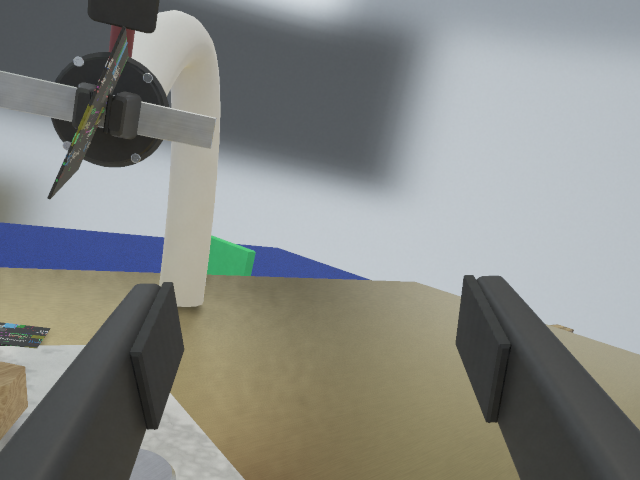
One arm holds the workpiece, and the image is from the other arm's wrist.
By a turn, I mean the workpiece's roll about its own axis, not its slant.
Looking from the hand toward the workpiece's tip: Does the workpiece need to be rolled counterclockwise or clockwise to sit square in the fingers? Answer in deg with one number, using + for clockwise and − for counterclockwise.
+15
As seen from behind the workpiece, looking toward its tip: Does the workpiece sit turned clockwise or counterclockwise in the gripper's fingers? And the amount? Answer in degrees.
Counterclockwise, 15°
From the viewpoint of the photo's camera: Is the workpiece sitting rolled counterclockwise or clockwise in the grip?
Clockwise
